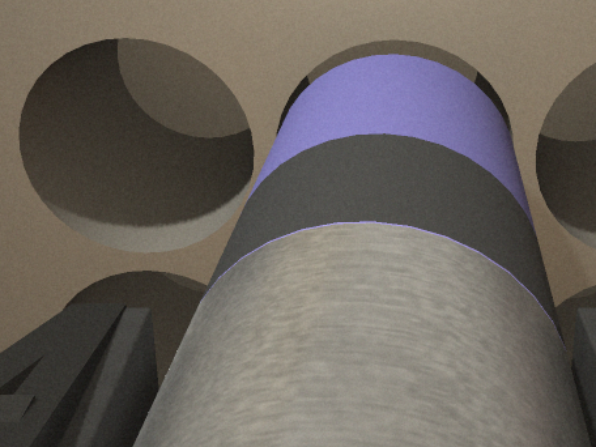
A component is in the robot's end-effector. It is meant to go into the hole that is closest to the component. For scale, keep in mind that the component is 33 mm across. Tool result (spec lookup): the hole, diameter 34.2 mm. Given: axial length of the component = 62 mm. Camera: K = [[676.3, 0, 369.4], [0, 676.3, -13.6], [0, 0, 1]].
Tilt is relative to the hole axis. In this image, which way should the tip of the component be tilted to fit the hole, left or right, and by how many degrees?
Left, 3 degrees
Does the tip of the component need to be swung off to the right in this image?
No.
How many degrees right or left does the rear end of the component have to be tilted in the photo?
3° right.
